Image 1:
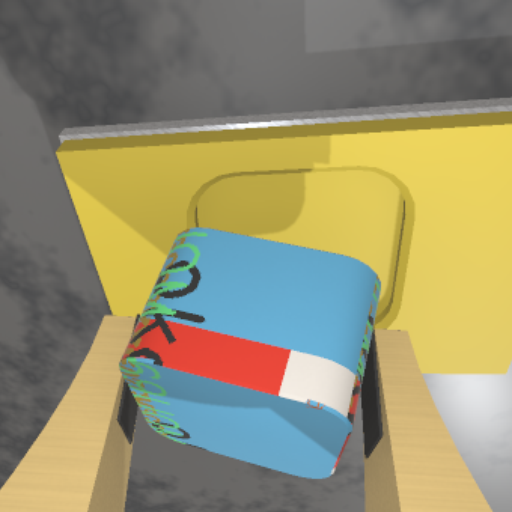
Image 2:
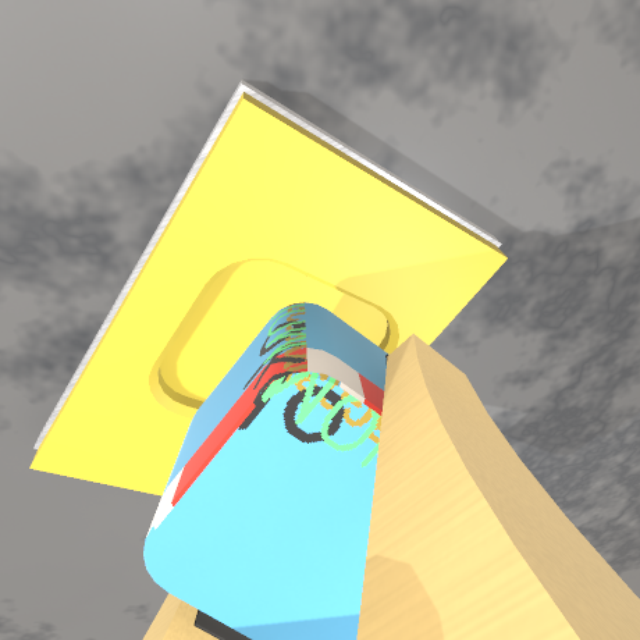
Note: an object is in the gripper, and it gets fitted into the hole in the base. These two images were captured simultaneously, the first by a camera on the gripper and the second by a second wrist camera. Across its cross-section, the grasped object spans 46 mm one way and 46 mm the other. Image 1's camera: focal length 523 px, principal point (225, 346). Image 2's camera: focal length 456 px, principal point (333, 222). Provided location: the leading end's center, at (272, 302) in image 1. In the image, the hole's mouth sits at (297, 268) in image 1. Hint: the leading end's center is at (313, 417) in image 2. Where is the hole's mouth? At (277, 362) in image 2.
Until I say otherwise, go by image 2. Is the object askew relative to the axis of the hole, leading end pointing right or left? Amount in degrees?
4° right

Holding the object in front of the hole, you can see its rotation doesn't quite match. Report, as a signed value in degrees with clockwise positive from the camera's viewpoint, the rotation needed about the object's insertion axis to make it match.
-6 degrees

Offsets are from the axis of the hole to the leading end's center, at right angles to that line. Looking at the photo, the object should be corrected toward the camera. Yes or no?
No

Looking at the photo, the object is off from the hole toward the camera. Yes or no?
Yes

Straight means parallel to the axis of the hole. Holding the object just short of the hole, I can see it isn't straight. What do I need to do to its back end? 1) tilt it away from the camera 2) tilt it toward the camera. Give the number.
1
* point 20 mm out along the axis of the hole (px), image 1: (296, 317)
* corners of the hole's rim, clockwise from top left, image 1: (186, 182), (413, 171), (388, 338), (214, 338)
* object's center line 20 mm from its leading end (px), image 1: (250, 374)
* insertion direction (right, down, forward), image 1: [0.11, -0.71, 0.70]
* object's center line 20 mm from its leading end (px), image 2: (317, 478)
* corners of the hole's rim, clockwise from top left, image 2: (238, 248), (410, 327), (306, 446), (140, 398)
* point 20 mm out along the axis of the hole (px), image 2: (282, 424)
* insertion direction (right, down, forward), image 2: [-0.17, -0.47, 0.87]
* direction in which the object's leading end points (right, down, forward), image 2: [-0.08, -0.17, 0.98]
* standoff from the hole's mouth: 20.6 mm
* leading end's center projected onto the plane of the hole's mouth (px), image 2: (304, 354)
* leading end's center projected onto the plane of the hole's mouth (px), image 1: (276, 252)

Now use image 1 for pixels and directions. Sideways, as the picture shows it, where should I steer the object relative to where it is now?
Further right

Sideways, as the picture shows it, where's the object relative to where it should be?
Too far left
